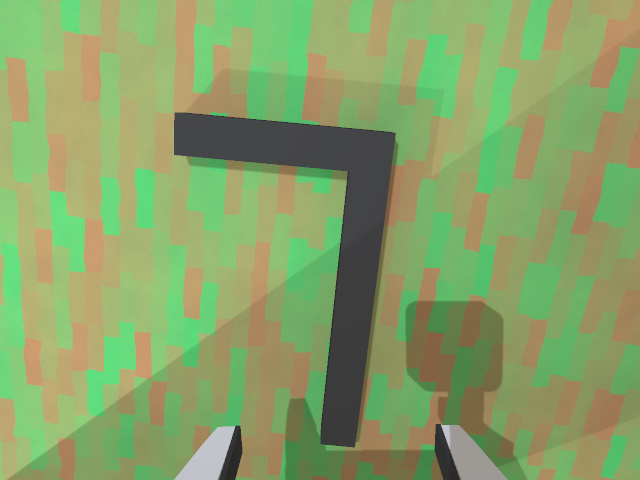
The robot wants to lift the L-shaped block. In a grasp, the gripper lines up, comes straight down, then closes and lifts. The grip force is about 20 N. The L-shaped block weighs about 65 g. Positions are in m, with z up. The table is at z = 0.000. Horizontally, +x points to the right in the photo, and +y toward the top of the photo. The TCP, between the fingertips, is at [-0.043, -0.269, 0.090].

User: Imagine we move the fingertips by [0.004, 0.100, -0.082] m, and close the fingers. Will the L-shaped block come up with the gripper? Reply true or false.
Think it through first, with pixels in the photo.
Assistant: Open fingertips: [274, 134] and [420, 130]
Their height above the table: 0.008 m
Way in: a finger hits the L-shaped block at [269, 123].
Answer: false
